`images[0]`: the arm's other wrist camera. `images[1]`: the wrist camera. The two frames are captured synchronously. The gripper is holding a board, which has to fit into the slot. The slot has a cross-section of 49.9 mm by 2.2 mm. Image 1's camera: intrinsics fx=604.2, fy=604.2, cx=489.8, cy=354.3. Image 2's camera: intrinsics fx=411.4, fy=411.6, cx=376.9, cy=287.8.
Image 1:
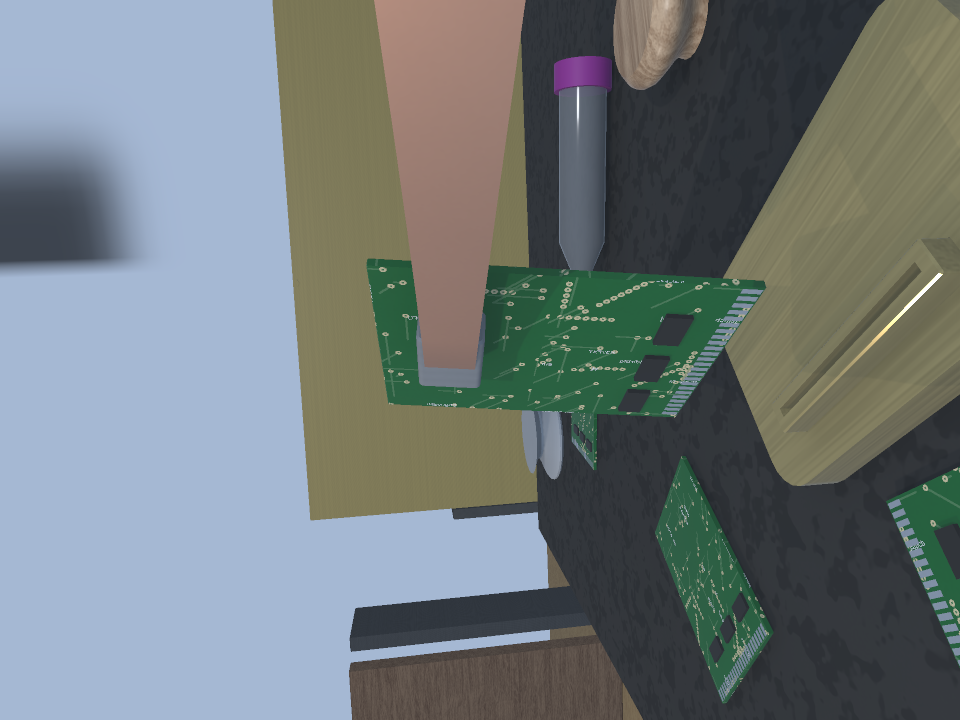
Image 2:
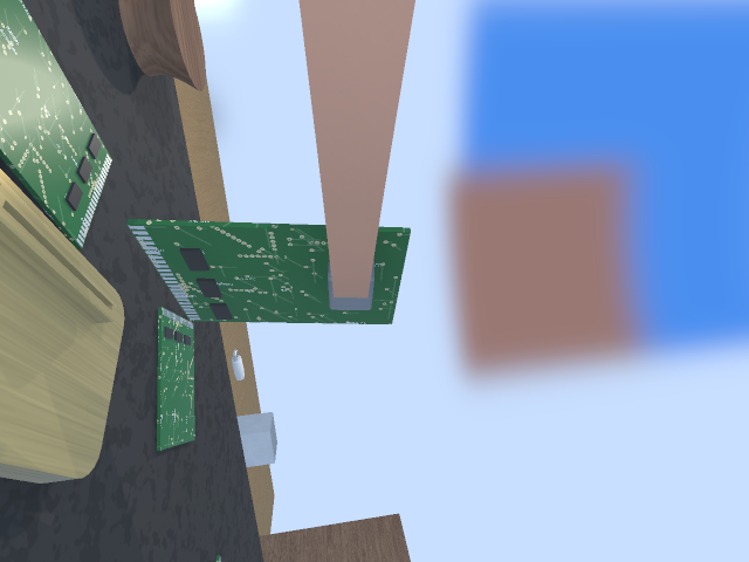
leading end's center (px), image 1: (713, 359)
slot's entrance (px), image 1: (838, 351)
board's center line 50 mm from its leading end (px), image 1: (473, 347)
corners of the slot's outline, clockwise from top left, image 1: (914, 261), (921, 271), (783, 417), (780, 408)
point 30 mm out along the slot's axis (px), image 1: (698, 360)
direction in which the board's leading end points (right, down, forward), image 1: [1.00, 0.05, 0.05]
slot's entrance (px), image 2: (68, 265)
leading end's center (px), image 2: (163, 278)
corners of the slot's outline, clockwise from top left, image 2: (5, 199), (112, 304), (111, 310), (2, 207)
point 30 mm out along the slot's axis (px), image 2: (181, 256)
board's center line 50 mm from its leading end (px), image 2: (336, 282)
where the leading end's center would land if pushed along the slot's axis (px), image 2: (76, 285)
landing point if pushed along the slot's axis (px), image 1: (817, 353)

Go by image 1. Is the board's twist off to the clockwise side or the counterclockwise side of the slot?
clockwise

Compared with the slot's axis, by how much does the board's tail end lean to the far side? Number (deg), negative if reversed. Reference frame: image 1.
+4

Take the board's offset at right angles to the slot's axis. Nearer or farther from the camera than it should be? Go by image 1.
farther

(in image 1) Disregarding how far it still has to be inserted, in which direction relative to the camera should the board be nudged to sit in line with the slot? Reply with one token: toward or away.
toward

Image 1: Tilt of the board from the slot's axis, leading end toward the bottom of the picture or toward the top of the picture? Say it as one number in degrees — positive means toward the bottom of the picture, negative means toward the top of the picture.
+6

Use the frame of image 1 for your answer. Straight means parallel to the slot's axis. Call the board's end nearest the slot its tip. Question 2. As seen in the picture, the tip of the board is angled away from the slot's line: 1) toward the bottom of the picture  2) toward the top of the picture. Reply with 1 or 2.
1
